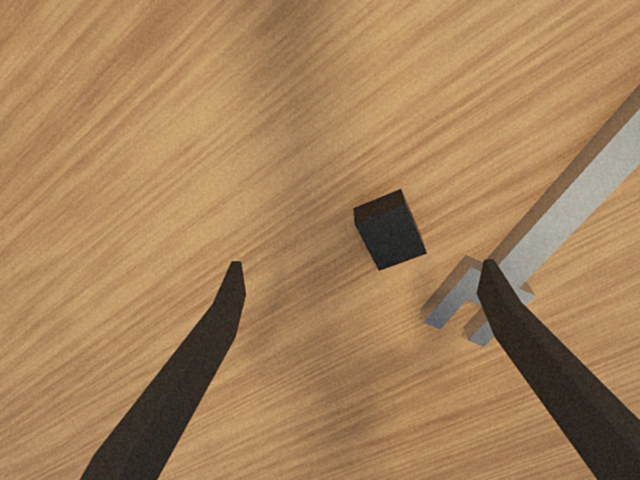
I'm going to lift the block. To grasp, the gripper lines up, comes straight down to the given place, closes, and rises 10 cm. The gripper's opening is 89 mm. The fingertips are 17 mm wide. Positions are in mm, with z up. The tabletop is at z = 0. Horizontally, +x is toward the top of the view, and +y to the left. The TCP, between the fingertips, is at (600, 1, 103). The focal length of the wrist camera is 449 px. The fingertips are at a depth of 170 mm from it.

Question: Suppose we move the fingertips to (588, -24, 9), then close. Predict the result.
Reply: A finger catches its edge, and pushes it aside.

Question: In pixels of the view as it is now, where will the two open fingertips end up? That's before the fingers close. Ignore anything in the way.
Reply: (317, 191) and (476, 189)

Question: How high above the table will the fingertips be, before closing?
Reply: 9 mm
